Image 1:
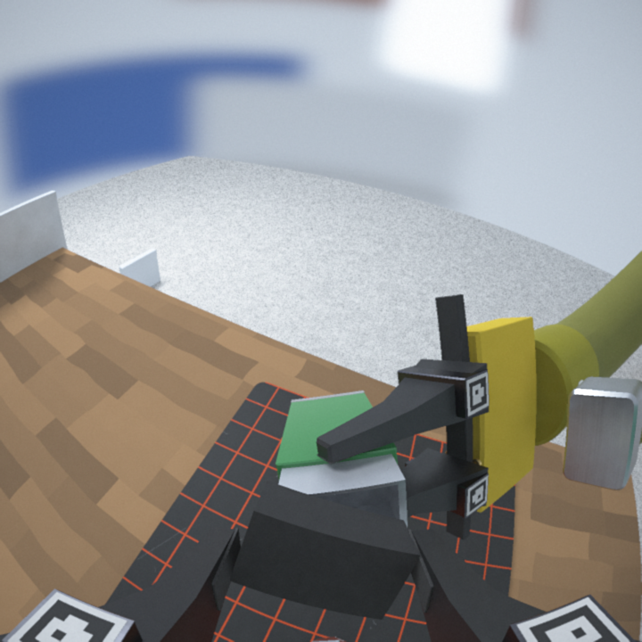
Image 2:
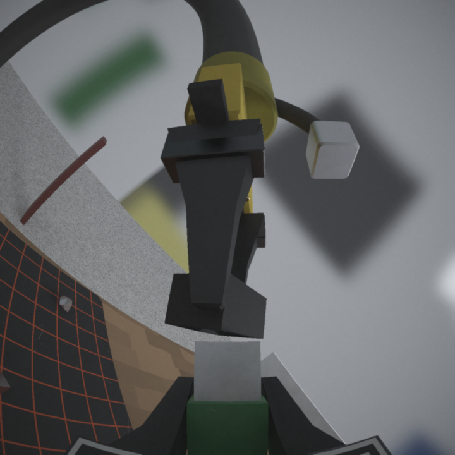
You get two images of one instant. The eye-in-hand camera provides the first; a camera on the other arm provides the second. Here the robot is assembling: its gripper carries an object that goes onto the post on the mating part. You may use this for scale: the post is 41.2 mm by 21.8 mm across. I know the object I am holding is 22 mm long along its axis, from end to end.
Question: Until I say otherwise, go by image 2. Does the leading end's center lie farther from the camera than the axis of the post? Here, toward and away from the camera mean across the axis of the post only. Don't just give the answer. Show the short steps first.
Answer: Image 2: leading end at (219, 333), post at (227, 341)
Image 1: leading end at (323, 535), post at (344, 517)
Let g be the gap along the axis, d the offset away from image 2's camera, and s the offset to the right in image 2
s ≈ -3.4 mm
In image 2 it looks 3.8 mm out along the axis: 1.0 g = 3.8
In image 1 it looks -7.5 mm across the axis (right is positive): -1.0 d - 0.01 s = -7.5
Solving: g = 3.8 mm, d = 7.5 mm
=> Yes
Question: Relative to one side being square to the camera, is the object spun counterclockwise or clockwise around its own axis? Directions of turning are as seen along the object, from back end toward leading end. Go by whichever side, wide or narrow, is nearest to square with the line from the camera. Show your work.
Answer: Across its leading end, its midline runs from (195, 330) to (246, 335)
Square to the camera, that would run from (190, 329) to (248, 336)
So it's rolled about 29° clockwise
=> Clockwise
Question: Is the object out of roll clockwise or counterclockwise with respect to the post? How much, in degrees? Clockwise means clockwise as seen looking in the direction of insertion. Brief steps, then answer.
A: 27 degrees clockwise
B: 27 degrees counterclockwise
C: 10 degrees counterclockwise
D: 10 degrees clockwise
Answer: Across its leading end, its midline runs from (195, 330) to (246, 335)
Matched to the post, that would run from (190, 329) to (248, 336)
So it's rolled about 27° clockwise
=> A
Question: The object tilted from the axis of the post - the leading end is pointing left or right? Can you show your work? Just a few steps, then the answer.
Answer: Leading end at (219, 333)
10 mm back along its center line: (222, 312)
If it were straight, that would be at (219, 312)
The difference has a component of 2.5 px right
At about 2.2 px/mm, that's 2.5 / 2.2 = 1.1 mm
Its back end leans asin(1.1 / 10) = 6° that way, so its leading end points left
=> Left
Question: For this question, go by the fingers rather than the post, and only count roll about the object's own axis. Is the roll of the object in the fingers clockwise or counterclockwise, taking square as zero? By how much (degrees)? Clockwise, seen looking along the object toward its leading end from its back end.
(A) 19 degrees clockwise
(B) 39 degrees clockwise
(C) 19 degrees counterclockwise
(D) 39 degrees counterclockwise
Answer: A
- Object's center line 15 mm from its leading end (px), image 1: (323, 561)
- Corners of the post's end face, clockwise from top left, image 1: (276, 497), (405, 479), (407, 531), (287, 548)
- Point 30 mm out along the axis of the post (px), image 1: (353, 579)
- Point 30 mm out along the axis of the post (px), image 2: (227, 273)
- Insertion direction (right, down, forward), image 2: [0.00, 0.89, -0.46]
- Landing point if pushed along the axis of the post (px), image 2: (219, 341)
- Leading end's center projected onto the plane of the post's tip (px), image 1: (323, 528)
